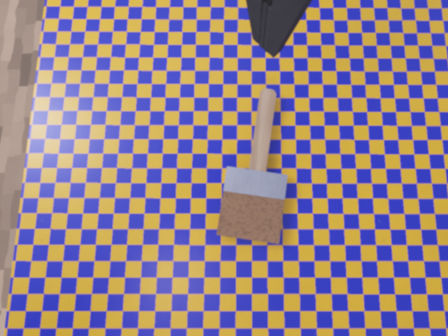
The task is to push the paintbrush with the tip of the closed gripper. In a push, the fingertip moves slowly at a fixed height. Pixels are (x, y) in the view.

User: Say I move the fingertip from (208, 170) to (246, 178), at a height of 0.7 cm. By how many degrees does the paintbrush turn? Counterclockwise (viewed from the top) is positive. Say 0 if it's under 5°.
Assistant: 0
